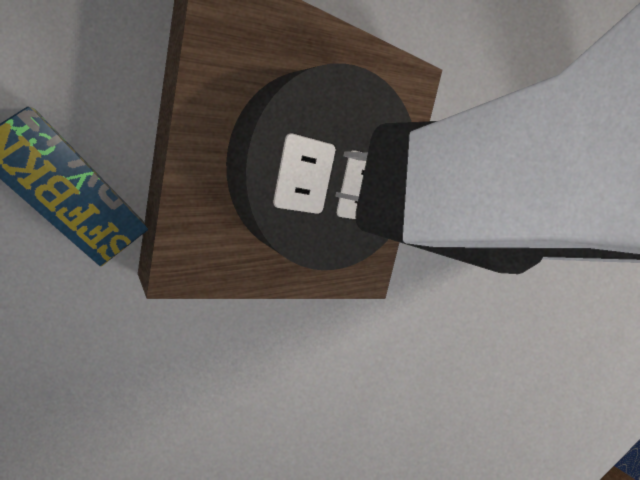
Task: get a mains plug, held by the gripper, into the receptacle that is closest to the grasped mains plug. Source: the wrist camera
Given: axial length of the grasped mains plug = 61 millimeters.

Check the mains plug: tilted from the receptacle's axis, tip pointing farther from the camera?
No

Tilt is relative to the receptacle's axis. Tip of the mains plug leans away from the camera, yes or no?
No

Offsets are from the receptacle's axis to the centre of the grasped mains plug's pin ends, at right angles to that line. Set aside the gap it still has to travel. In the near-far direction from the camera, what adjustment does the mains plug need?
Move it farther from the camera.

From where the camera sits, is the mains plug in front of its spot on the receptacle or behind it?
in front

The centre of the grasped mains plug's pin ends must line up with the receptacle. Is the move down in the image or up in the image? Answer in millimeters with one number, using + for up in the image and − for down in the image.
-3

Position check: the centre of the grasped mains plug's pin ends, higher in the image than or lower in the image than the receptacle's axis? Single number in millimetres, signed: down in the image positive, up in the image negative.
-3

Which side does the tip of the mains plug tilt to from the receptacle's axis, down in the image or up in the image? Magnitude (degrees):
Down, 2.2°

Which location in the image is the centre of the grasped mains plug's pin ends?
(346, 175)

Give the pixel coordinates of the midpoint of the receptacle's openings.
(305, 175)

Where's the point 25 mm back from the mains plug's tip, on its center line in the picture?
(403, 183)

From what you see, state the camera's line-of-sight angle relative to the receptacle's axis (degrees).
29.4°

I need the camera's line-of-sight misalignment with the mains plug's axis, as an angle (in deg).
37.6°

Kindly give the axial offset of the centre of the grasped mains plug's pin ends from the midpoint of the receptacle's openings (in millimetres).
35 mm

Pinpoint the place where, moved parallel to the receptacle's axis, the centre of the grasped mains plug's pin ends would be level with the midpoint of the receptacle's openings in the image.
(296, 165)

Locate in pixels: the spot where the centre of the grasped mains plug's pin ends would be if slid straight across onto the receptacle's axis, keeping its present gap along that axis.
(356, 187)

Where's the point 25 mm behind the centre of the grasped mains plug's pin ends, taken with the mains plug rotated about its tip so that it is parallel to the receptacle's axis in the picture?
(400, 186)

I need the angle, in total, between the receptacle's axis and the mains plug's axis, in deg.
3.1°
